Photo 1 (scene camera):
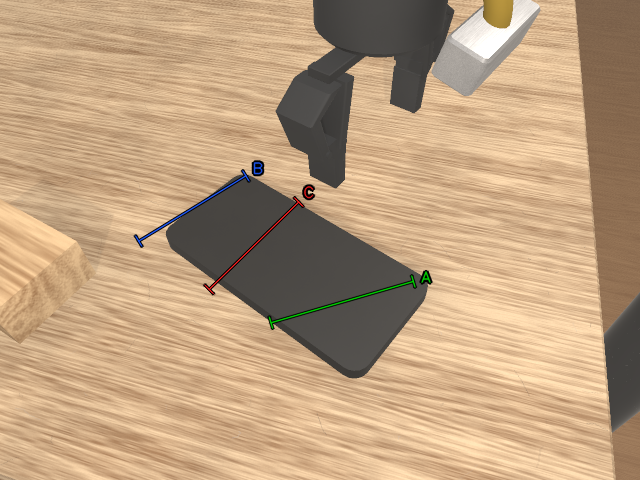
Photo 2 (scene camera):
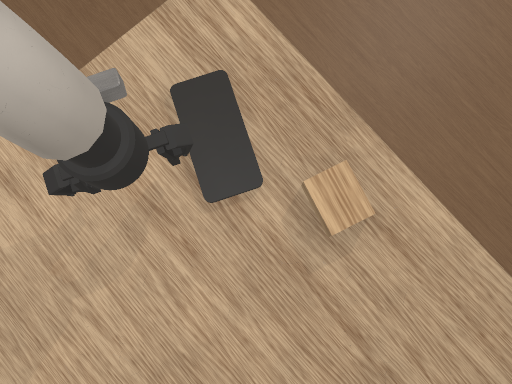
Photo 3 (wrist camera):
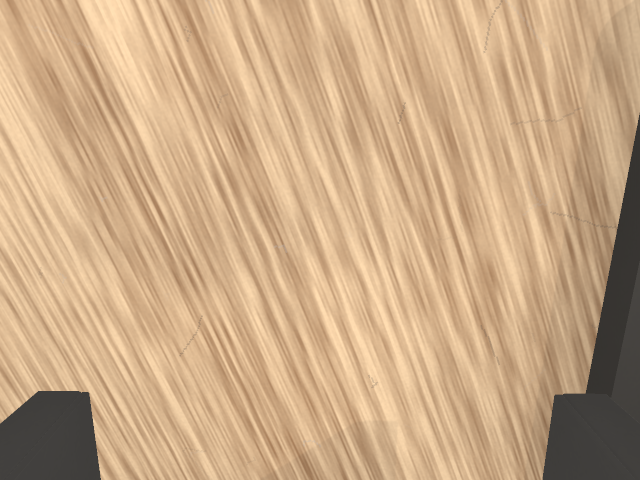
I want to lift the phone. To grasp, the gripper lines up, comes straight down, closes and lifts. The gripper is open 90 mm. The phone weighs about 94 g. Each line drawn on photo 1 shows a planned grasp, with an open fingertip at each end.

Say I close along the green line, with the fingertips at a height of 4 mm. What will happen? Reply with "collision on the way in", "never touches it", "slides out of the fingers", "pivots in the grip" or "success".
collision on the way in
